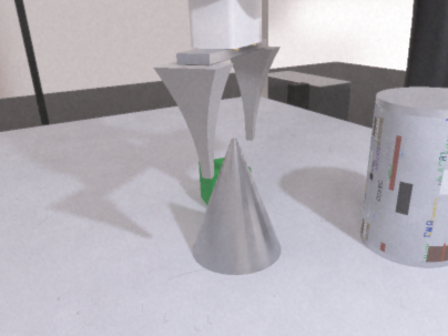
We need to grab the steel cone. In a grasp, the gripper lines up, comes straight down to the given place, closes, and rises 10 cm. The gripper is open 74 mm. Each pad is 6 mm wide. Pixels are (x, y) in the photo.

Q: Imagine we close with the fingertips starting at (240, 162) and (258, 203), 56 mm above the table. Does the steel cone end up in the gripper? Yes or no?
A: No
